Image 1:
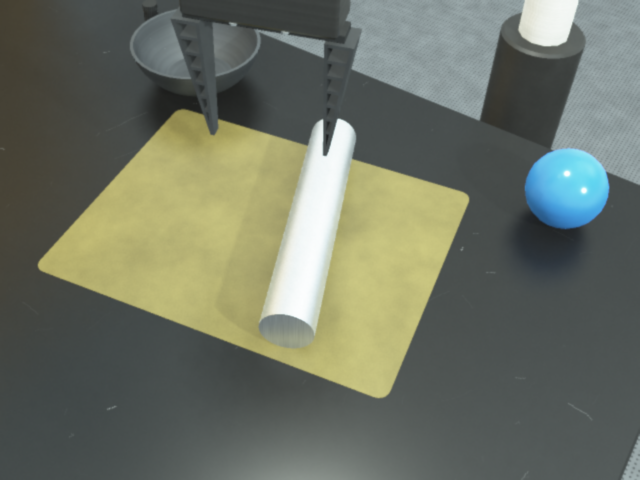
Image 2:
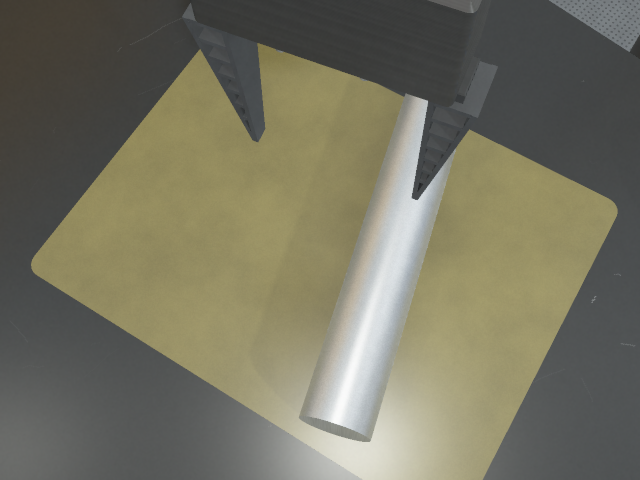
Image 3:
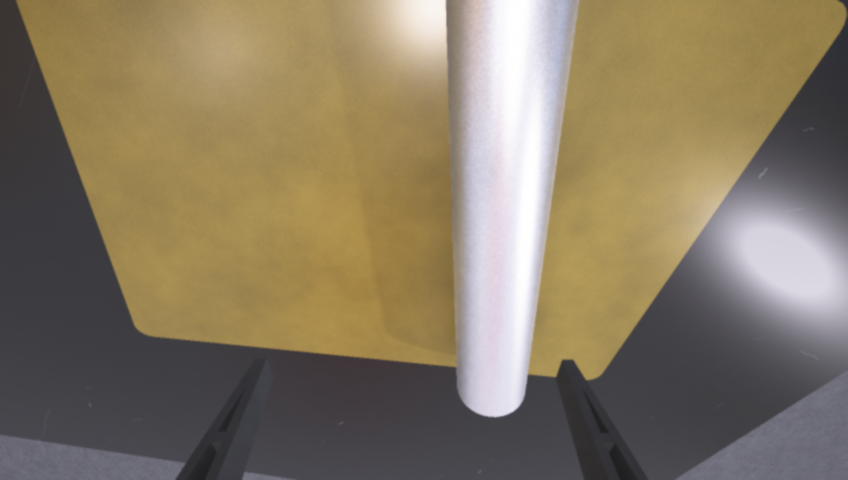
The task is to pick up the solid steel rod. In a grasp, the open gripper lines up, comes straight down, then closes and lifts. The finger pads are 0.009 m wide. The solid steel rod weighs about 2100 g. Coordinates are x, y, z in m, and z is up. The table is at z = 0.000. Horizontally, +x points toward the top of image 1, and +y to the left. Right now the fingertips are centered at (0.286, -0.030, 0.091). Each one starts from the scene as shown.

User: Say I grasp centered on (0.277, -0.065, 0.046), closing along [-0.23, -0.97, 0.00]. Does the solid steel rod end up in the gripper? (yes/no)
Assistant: no

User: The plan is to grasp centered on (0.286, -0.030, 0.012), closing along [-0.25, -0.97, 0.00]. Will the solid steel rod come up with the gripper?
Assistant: No
